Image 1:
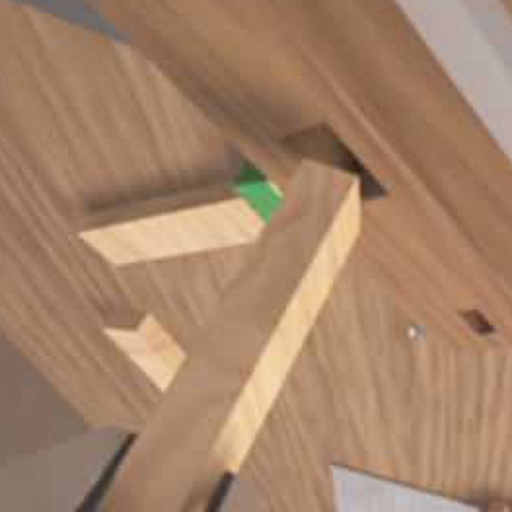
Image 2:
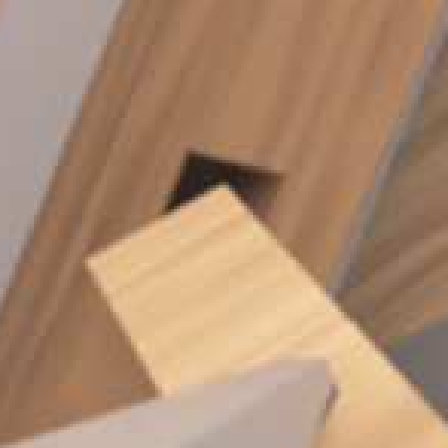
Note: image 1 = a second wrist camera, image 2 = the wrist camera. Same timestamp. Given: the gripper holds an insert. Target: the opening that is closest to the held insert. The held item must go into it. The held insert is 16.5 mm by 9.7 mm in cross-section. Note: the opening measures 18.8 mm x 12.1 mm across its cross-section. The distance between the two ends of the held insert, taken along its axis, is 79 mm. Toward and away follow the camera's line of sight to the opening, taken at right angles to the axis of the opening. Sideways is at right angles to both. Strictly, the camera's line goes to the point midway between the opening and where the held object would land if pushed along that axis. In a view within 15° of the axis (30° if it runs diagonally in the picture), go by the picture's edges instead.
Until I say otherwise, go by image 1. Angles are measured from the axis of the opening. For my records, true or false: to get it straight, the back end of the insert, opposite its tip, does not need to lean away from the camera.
True
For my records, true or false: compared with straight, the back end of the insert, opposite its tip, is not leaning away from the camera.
False
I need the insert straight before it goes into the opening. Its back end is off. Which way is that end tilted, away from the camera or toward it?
Away from the camera.
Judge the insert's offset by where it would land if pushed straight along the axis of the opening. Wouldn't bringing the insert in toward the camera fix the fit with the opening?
No
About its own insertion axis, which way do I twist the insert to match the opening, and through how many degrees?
Counterclockwise, through 42 degrees.
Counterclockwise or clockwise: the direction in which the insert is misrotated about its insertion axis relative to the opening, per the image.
clockwise
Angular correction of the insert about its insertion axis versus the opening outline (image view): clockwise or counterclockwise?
counterclockwise
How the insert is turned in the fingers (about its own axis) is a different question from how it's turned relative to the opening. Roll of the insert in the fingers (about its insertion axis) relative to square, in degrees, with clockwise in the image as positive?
-17°
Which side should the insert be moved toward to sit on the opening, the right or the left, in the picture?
left
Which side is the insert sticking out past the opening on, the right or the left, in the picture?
right
